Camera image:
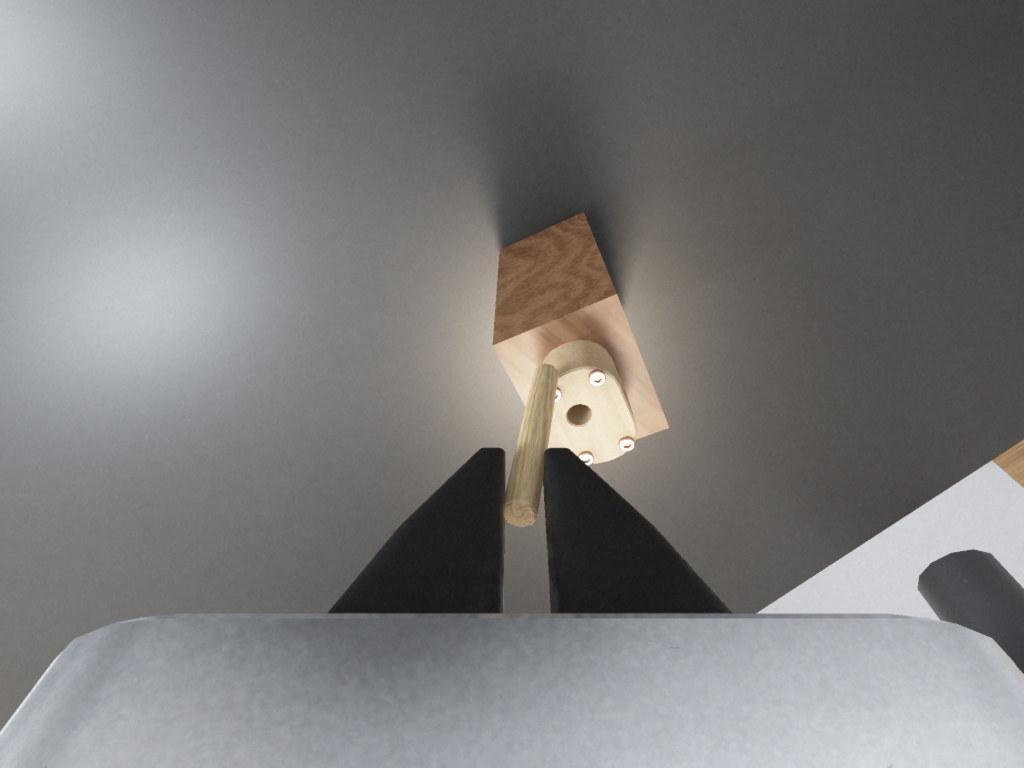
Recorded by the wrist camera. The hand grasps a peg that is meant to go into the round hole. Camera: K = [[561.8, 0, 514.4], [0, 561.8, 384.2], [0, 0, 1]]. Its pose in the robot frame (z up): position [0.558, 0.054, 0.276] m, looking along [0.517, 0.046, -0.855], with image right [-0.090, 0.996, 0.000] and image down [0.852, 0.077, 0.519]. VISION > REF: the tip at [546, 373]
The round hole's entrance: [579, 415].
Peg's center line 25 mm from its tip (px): [537, 418]
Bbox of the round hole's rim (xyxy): [567, 405, 592, 425]
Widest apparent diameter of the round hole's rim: 25 px
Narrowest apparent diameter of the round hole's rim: 21 px
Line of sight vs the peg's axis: 30.1°
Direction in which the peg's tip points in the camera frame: [0.14, -0.51, 0.85]
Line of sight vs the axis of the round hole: 34.9°
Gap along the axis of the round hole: 1 mm
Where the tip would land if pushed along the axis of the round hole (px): [546, 372]
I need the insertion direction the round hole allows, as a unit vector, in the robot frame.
[0.00, 0.00, -1.00]
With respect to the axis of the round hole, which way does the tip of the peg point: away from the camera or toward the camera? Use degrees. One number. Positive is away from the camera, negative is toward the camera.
1.6
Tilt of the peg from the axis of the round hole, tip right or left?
Right
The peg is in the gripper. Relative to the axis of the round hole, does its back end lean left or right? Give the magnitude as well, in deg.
Left, 8.1°
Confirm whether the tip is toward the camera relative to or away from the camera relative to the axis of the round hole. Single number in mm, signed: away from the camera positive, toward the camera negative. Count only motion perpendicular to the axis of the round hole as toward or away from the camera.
-18
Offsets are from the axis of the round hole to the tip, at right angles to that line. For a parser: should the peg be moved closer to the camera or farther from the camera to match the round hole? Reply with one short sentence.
It should be moved farther from the camera.
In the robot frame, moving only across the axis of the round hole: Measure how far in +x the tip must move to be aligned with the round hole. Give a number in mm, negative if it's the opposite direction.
15
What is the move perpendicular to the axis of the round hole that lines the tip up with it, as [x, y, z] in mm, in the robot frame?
[15.1, 12.9, 0.0]
